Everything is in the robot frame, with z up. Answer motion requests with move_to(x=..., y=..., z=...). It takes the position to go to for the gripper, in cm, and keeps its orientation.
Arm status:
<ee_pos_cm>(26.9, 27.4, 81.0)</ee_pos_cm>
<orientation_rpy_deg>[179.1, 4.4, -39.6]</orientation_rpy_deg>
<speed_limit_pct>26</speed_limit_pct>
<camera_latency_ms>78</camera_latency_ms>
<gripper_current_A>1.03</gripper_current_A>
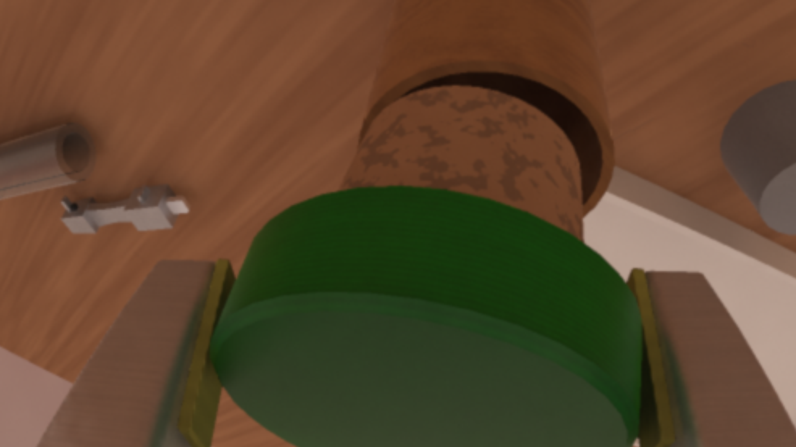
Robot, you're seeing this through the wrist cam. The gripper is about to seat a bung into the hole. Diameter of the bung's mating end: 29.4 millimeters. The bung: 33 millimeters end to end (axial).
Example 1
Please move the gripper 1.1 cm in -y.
move_to(x=26.9, y=26.3, z=81.0)
